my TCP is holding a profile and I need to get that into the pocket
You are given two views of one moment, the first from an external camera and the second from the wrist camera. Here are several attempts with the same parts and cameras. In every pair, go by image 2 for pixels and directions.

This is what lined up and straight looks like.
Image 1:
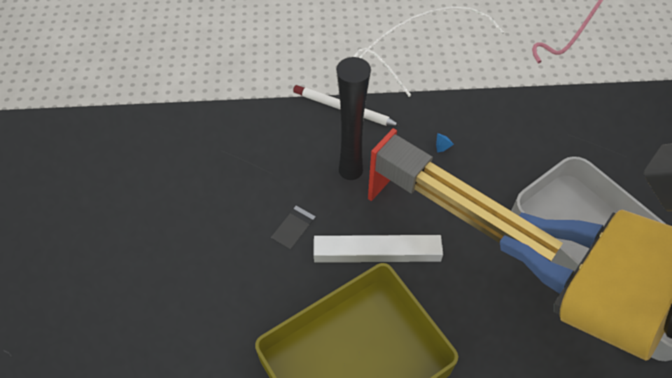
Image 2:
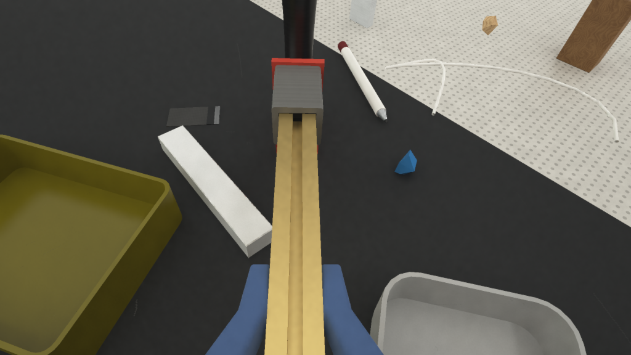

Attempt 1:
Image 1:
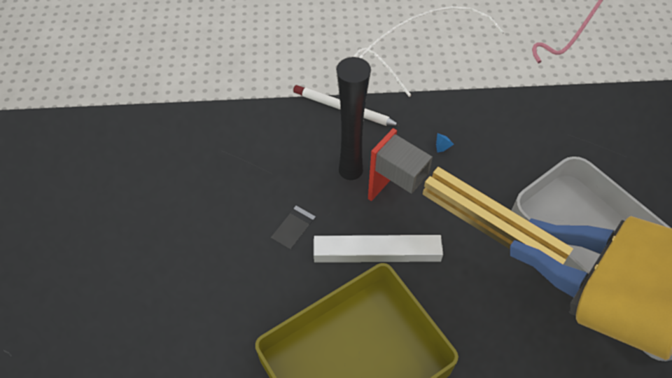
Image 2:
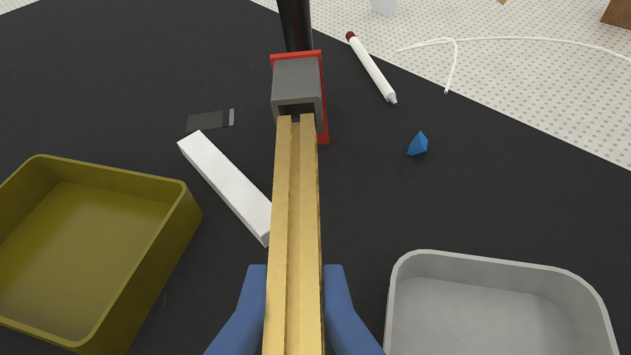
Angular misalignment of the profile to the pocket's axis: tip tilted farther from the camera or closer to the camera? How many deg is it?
0.3° farther
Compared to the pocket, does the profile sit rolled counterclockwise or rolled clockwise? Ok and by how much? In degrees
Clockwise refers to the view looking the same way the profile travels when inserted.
0.0°
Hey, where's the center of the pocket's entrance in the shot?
x=298, y=117
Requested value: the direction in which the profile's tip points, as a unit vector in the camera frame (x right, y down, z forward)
[-0.02, -0.76, 0.64]
